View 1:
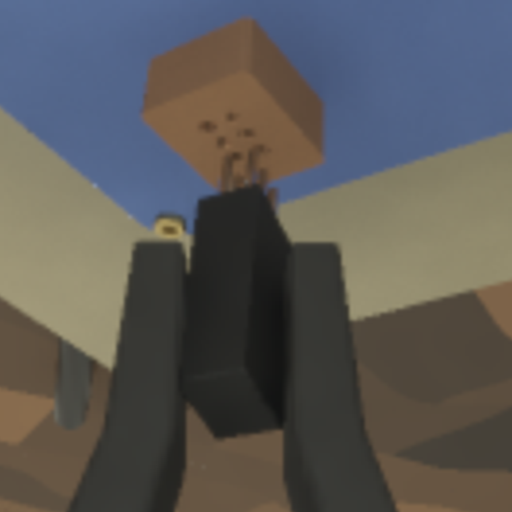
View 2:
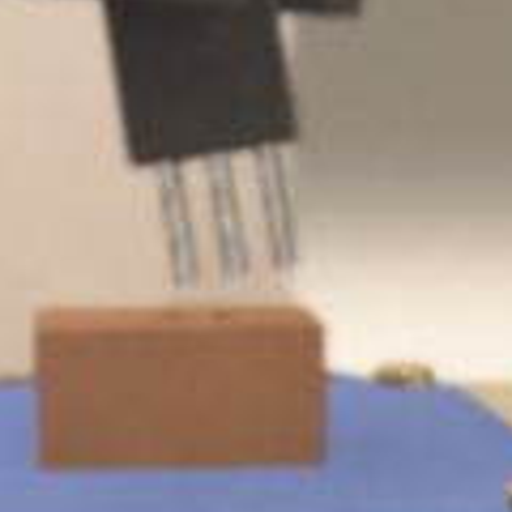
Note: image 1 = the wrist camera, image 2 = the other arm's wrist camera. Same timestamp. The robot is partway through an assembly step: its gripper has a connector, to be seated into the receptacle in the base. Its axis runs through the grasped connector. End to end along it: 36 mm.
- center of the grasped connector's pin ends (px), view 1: (251, 174)
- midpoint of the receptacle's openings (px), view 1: (234, 138)
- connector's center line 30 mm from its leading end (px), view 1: (233, 361)
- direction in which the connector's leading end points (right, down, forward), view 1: [0.08, -0.80, 0.59]
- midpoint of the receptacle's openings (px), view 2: (174, 316)
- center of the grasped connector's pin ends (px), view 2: (236, 275)
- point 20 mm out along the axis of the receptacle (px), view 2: (170, 30)
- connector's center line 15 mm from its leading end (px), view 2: (201, 64)
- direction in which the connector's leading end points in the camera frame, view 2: [0.16, 0.99, 0.01]
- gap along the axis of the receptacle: 3 mm
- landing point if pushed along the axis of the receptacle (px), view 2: (236, 315)
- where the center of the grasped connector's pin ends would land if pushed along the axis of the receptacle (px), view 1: (252, 157)
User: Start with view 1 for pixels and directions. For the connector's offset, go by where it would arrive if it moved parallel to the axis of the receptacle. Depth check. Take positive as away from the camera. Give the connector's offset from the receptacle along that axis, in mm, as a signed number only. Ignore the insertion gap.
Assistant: +4
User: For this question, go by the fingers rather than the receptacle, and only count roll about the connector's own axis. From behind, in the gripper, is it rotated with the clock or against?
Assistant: against
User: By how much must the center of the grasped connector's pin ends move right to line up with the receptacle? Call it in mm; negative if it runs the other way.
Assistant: -2
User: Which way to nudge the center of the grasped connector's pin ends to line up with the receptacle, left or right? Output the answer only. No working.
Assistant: left
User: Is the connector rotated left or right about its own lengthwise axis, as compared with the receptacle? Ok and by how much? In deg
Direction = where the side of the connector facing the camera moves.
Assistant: right, 10°
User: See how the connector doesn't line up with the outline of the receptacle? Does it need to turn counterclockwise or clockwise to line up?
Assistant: counterclockwise
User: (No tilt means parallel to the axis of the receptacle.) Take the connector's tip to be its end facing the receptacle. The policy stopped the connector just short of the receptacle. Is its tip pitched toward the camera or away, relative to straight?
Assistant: Its tip is pitched away from the camera.
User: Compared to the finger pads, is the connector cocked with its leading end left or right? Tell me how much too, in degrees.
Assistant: right, 4°
